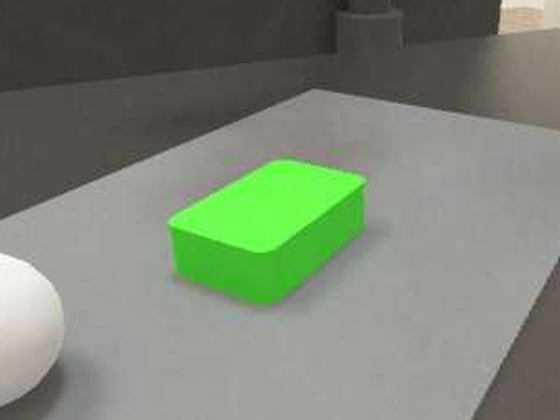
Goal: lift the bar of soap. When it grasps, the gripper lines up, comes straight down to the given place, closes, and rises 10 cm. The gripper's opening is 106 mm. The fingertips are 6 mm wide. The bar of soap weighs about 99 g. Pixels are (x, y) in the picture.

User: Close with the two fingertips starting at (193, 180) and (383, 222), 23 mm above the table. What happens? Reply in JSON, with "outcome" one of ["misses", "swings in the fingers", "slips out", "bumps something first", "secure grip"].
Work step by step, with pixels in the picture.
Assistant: Way in: clear.
The fingers overlap it by 3 mm from their tips.
Width at the pads: 56 mm
Once gripped, the pads press on it head-on.
Weight: about 99 g
Center of mass: (275, 222), 5 mm horizontally from the middle of where it's gripped
The pads can hold that.
Answer: {"outcome": "secure grip"}
